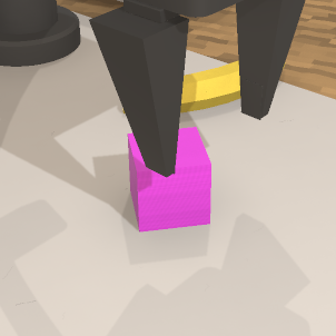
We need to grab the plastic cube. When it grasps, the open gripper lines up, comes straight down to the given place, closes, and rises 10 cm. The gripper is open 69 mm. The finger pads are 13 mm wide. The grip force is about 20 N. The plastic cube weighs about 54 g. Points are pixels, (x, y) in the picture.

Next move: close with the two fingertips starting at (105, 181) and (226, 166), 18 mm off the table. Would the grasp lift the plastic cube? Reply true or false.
true
